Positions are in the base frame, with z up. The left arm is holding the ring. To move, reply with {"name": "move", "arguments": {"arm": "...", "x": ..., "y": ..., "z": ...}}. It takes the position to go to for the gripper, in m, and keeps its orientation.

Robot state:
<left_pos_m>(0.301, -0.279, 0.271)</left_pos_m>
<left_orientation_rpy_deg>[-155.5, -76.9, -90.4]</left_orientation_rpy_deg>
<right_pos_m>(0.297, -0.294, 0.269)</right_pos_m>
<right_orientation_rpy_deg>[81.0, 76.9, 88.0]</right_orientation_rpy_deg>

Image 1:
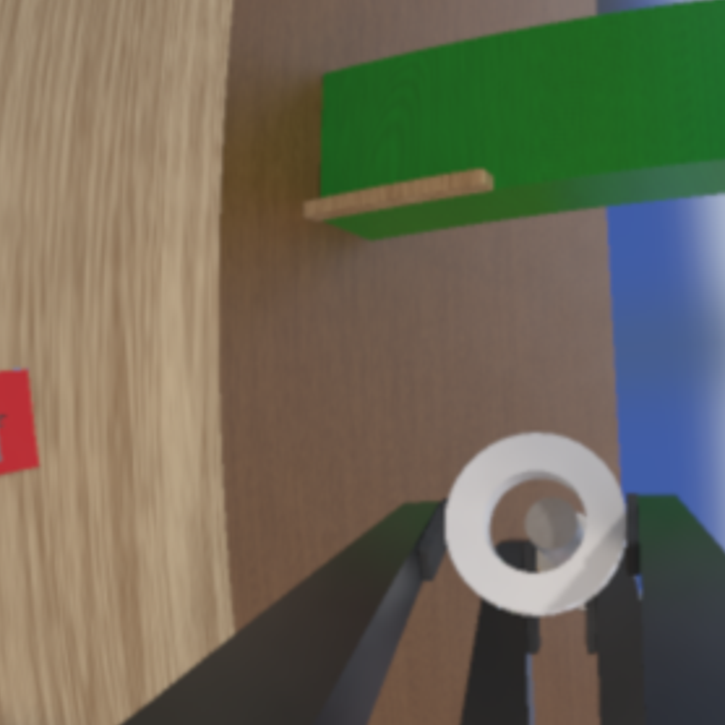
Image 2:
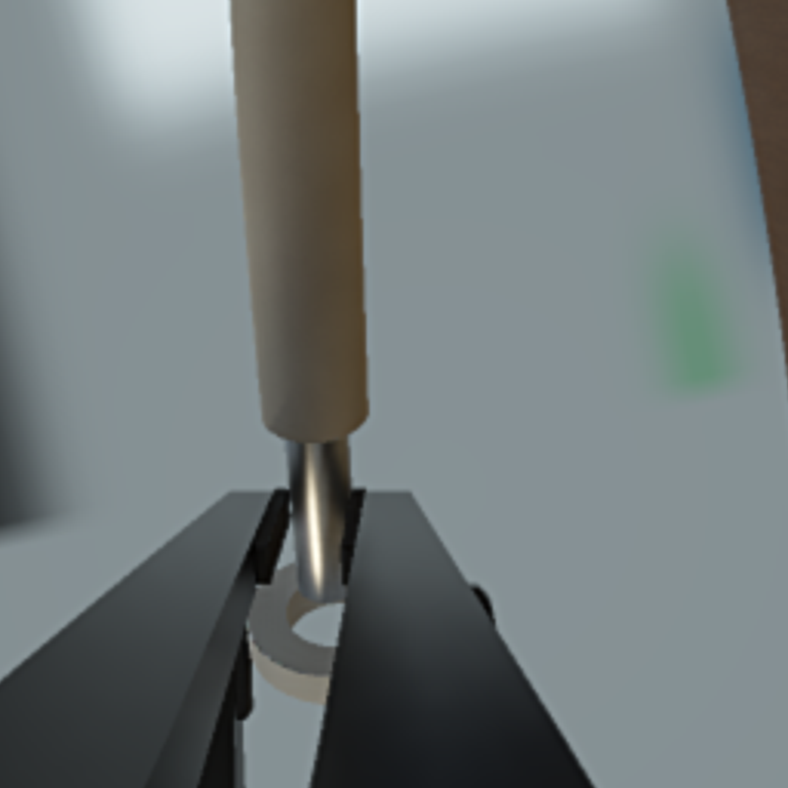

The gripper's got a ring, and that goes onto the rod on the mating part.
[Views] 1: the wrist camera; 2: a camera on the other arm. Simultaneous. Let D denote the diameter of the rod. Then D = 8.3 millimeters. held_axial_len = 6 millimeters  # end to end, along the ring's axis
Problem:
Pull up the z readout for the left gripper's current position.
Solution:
0.271
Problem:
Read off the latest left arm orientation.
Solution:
[-155.5, -76.9, -90.4]
